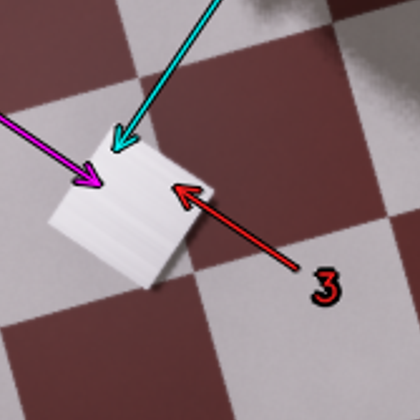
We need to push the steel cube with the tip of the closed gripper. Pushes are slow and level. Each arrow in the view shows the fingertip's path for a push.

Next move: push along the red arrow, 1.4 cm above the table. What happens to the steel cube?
It slides, and turns counterclockwise by about 30° (seen from above).
